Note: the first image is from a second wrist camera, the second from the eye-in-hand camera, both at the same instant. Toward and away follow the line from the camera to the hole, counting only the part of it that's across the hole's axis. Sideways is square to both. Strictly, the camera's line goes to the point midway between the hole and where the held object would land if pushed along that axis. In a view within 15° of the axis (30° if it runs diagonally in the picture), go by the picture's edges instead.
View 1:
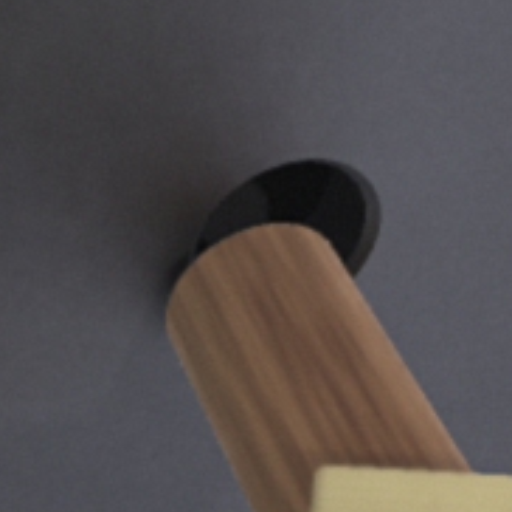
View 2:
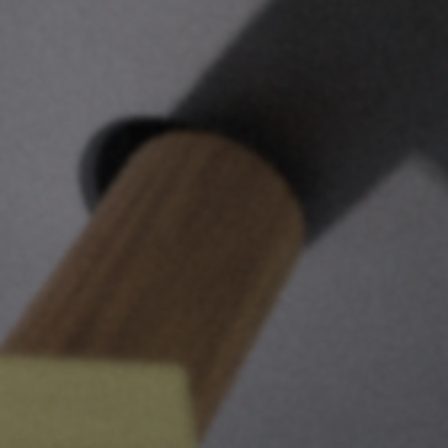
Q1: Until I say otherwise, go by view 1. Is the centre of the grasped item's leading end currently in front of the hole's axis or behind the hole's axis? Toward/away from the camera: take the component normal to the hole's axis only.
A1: Behind

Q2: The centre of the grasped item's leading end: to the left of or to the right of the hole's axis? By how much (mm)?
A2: Left, 4 mm

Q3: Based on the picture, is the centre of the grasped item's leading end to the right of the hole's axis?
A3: No

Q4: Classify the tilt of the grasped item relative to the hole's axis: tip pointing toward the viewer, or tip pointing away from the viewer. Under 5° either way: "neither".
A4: neither
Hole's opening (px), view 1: (286, 244)
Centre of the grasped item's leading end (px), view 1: (253, 297)
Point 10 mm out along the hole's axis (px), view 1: (347, 343)
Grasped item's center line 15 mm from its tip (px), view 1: (344, 462)
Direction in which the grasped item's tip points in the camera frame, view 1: [-0.45, -0.52, 0.73]
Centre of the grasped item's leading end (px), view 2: (212, 213)
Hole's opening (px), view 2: (174, 204)
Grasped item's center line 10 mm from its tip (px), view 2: (150, 313)
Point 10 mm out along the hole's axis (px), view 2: (111, 301)
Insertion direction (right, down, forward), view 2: [0.48, -0.44, 0.76]
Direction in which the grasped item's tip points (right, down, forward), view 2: [0.47, -0.43, 0.77]
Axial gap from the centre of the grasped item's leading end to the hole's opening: 2 mm
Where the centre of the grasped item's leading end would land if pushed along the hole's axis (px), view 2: (222, 197)
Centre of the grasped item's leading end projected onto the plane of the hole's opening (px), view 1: (244, 280)
